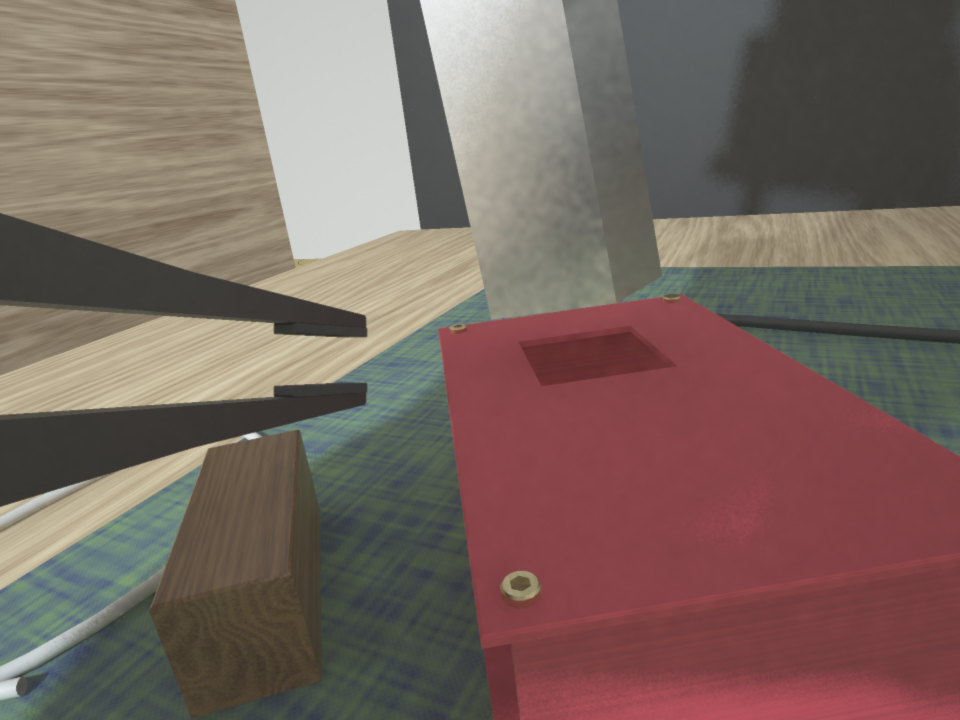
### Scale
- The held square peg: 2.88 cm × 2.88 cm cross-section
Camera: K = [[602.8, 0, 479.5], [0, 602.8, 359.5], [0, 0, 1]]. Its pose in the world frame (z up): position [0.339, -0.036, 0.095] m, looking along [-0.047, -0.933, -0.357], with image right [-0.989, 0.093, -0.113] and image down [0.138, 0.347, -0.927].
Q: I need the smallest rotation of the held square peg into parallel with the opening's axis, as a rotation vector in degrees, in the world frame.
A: [-10, -5, 0]
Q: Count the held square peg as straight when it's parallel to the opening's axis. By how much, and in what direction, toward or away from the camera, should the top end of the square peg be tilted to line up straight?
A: 8° toward the camera
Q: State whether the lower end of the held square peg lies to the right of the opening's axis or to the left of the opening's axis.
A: left
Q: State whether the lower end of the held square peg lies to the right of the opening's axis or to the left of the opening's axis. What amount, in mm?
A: 2.0 mm left
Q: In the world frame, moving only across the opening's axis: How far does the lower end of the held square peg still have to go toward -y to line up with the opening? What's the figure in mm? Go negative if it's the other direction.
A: 0.7
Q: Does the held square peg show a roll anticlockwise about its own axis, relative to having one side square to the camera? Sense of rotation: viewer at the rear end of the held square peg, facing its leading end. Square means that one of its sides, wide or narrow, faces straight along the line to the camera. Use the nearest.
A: no
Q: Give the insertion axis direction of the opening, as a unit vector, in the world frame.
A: [0.00, 0.00, -1.00]
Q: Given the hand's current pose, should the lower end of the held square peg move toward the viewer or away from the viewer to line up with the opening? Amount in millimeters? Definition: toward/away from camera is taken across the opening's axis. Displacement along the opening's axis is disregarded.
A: 1.3 mm away
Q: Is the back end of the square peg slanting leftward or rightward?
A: It slants leftward.
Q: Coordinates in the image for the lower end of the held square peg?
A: (578, 297)
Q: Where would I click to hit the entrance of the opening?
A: (590, 352)
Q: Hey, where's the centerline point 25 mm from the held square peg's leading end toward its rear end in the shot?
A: (556, 183)
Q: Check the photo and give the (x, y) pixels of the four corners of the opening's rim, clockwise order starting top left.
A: (518, 341), (630, 325), (677, 366), (541, 386)
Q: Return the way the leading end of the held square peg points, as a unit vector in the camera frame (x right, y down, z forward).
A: [0.22, 0.96, 0.20]
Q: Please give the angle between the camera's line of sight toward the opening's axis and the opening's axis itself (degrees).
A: 69
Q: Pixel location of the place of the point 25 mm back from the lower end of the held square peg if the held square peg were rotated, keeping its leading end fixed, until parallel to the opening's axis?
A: (572, 181)
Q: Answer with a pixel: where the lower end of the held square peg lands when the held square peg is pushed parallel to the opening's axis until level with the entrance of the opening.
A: (582, 355)
